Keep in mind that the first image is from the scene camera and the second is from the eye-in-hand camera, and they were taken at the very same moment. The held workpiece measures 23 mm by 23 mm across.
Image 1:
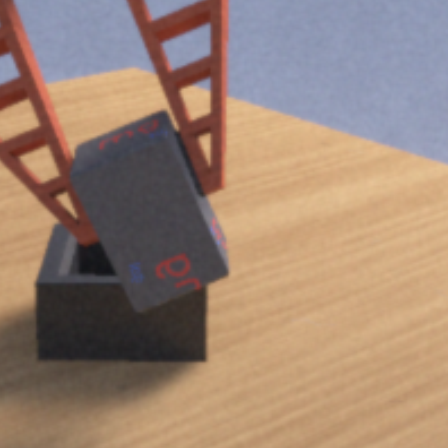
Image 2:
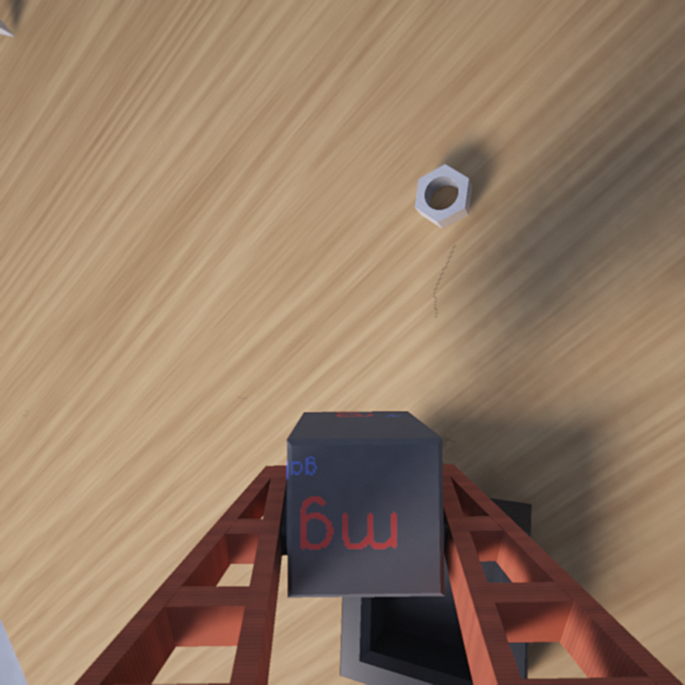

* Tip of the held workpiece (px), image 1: [183, 276]
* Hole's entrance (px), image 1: [126, 252]
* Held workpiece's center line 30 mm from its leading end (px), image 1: [129, 163]
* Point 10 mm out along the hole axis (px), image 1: [126, 215]
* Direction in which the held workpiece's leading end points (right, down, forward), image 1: [0.36, 0.85, 0.38]
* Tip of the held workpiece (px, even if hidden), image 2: [356, 462]
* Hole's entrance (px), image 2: [427, 610]
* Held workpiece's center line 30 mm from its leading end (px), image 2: [363, 506]
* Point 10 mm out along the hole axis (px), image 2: [415, 635]
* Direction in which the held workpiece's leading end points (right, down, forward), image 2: [-0.01, 0.03, 1.00]
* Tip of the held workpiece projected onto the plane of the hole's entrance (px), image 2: [366, 456]
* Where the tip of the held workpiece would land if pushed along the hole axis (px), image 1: [183, 303]

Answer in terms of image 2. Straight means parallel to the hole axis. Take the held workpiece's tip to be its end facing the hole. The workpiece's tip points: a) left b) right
a

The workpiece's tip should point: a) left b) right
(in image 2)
b

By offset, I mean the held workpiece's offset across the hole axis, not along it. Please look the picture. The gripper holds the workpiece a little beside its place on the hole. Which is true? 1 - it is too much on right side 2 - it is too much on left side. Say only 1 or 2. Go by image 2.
2

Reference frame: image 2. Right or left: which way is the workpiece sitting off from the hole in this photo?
left

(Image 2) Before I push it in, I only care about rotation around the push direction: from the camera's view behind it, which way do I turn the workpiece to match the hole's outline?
Clockwise

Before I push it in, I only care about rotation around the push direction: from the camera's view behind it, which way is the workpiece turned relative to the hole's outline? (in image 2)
Counterclockwise

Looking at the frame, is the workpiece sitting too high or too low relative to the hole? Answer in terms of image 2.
Too high

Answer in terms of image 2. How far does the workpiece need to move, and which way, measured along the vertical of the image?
32.5 mm toward the bottom
